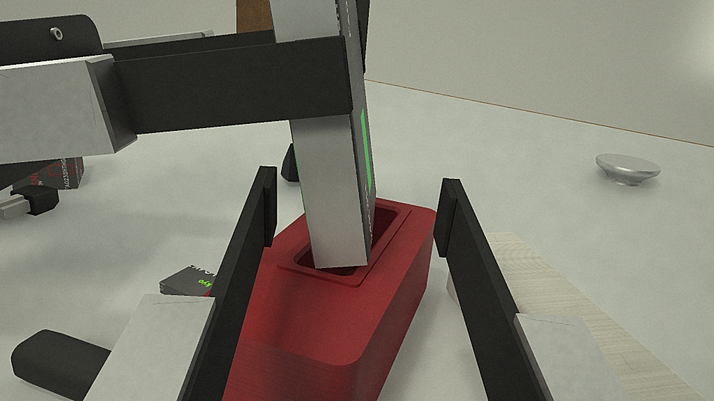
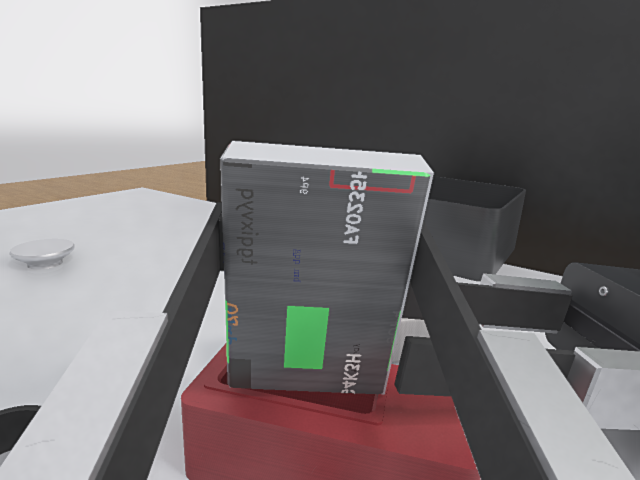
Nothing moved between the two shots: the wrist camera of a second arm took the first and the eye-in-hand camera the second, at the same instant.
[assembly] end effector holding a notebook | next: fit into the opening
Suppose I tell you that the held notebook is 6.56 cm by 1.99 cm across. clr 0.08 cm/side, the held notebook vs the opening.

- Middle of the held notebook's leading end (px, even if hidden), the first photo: (349, 224)
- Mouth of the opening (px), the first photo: (353, 231)
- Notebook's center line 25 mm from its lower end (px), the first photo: (341, 165)
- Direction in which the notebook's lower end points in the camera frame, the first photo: [0.11, 0.91, 0.39]
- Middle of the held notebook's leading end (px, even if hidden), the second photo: (306, 374)
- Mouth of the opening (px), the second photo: (298, 380)
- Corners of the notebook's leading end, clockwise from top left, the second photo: (235, 355), (377, 362), (383, 394), (228, 387)
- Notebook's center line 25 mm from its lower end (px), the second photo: (310, 330)
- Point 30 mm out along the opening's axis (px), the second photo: (300, 319)
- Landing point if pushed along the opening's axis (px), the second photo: (306, 383)
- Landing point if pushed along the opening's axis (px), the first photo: (348, 234)

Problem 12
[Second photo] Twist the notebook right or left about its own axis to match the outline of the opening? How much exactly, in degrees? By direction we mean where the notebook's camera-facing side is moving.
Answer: 15.8° left

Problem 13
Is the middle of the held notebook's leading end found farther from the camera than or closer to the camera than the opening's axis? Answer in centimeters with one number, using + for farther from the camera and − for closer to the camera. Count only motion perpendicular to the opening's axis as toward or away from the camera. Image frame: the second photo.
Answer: -0.19

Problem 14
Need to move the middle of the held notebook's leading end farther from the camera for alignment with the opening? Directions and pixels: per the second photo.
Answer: Yes

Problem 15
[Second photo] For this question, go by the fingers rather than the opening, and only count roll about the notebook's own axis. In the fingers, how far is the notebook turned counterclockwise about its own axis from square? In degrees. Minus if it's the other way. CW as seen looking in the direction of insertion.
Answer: 0.0

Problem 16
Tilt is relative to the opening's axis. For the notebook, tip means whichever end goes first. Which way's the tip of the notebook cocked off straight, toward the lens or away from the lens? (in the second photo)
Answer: Away

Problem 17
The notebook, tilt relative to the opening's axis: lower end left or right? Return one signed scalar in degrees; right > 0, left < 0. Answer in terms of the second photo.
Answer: -1.9

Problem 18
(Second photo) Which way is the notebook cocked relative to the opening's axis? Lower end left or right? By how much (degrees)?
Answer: 1.9° left

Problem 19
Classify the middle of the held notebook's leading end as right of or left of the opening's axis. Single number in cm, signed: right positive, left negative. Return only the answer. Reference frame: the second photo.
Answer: 0.34

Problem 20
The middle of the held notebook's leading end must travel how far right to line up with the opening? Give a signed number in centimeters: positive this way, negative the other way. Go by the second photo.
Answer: -0.34

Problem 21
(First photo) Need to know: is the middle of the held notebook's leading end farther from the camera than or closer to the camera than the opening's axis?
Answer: Closer
